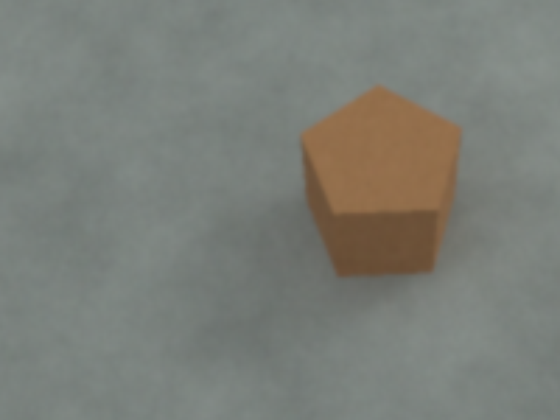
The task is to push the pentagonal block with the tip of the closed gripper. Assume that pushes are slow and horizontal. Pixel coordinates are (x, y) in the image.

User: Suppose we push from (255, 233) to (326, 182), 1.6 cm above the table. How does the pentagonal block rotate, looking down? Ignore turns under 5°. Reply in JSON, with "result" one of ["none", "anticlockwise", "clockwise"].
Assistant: {"result": "clockwise"}
